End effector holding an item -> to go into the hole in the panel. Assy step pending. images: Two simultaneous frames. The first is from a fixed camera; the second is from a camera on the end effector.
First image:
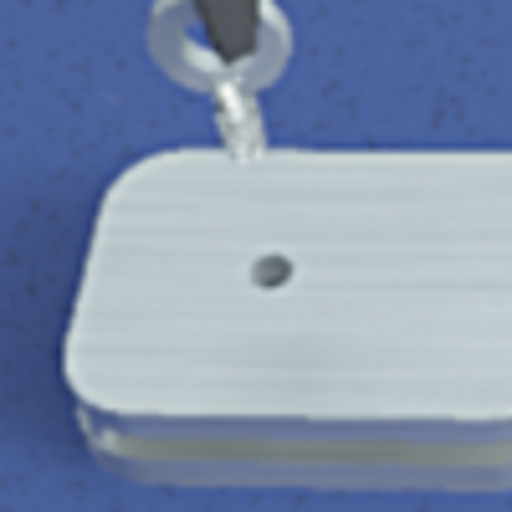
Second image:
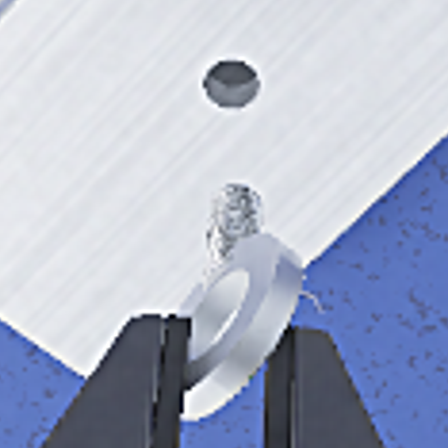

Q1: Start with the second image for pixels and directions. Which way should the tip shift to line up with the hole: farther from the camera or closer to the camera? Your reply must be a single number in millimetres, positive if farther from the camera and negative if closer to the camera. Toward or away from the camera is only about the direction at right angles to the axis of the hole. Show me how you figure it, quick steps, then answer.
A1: The second image: tip at (236,203), hole at (231,84)
The first image: tip at (245,146), hole at (271,271)
Let g be the gap along the axis, d the offset away from the second image's camera, and s the offset to the right in the second image
s ≈ 1.7 mm
In the second image it looks 13.3 mm out along the axis: 0.48 g + 0.88 d - 0.01 s = 13.3
In the first image it looks 18.9 mm out along the axis: 0.67 g + 0.22 d + 0.71 s = 18.9
Solving: g = 26.1 mm, d = 0.9 mm
Answer: -0.9

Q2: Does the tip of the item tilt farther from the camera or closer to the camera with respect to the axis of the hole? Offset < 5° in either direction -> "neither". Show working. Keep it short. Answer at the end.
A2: If it were straight, the item would be seen about 32° from end-on
It's seen about 32° from end-on
Its rear end leans 32 - 32 = 0°
Answer: neither
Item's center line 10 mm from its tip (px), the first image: (234,101)
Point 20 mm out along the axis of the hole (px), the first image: (250,184)
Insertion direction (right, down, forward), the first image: [0.06, 0.70, 0.71]
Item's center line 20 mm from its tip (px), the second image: (228,306)
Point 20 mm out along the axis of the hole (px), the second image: (224,167)
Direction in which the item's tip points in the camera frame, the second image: [0.06, -0.44, 0.90]
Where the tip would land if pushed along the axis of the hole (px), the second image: (244,92)
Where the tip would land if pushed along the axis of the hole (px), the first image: (271,261)

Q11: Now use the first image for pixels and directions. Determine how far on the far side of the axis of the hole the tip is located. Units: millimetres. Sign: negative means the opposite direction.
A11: 1.9

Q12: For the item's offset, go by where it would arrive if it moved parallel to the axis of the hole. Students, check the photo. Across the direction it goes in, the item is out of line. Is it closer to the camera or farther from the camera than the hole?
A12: Farther
